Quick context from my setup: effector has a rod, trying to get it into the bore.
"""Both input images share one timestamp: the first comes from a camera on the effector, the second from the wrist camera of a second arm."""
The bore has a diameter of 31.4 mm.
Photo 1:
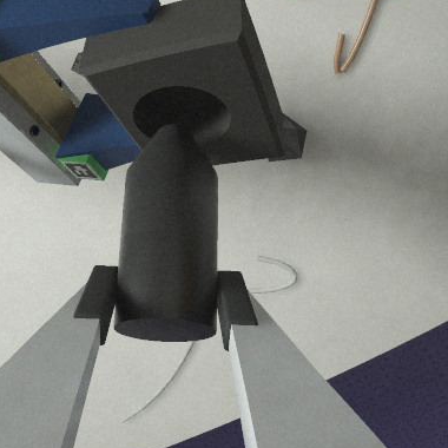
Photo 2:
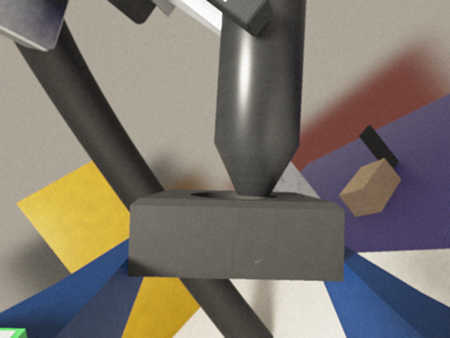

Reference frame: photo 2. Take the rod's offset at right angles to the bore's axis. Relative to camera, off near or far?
Near
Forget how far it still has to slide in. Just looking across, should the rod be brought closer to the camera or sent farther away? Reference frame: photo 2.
farther away
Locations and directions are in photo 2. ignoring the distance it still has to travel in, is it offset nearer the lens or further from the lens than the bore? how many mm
nearer the lens, 4.7 mm
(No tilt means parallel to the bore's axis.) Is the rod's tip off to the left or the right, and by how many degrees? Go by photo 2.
The left, 1.9°
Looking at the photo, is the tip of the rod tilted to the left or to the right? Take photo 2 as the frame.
To the left.
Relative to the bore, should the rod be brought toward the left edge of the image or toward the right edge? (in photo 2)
It should be brought toward the left edge.
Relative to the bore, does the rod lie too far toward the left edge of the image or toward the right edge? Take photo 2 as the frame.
It lies too far toward the right edge.
